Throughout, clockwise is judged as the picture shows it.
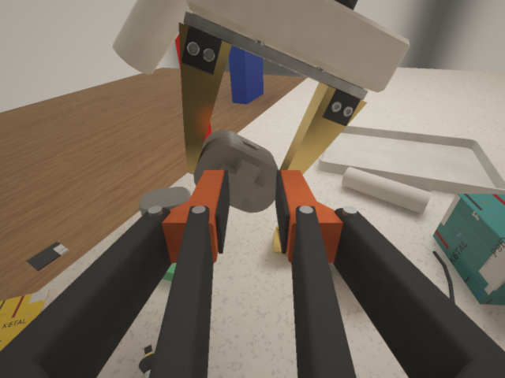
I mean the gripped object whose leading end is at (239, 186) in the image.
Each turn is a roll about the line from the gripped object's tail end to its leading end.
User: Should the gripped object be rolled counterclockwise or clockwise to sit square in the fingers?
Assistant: Counterclockwise
